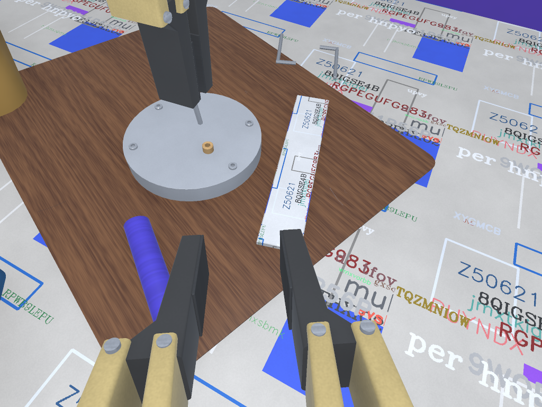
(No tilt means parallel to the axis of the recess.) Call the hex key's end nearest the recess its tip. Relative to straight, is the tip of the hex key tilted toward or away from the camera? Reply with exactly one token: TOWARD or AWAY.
AWAY
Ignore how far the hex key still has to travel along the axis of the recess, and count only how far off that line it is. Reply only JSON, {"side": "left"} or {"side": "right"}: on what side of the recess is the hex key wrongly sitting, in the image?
{"side": "left"}
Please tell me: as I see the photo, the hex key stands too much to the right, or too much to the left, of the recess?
Too much to the left
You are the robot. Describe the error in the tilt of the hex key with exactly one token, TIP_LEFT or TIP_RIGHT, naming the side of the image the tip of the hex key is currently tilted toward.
TIP_RIGHT
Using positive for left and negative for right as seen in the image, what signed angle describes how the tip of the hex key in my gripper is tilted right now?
-5°
